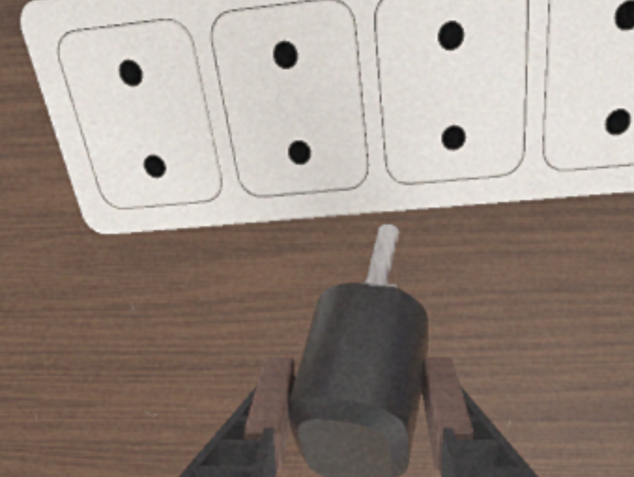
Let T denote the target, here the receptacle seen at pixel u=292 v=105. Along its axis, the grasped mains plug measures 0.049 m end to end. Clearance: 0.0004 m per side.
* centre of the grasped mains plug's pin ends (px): x=390, y=261
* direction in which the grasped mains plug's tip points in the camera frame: [0.20, -0.86, 0.47]
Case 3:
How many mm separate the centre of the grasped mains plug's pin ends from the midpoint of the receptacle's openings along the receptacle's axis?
Hard to tell when looking along the axis: about 0 to 13 mm. A side view would settle it.
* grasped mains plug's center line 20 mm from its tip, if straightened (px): x=386, y=298
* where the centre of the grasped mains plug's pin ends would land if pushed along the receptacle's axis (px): x=392, y=248
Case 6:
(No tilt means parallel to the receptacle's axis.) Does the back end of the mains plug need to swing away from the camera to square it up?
No
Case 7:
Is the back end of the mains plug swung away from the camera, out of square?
Yes
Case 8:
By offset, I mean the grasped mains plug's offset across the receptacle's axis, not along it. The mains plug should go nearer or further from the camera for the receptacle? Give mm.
Nearer, 21.4 mm.
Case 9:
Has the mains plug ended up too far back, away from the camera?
Yes
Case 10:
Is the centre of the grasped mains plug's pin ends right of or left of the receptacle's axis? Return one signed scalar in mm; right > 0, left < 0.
+30.8
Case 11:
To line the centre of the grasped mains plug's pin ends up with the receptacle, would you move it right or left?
left
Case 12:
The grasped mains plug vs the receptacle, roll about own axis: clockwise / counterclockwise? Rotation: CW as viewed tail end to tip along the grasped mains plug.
clockwise
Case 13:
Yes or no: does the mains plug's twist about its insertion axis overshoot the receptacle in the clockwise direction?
Yes
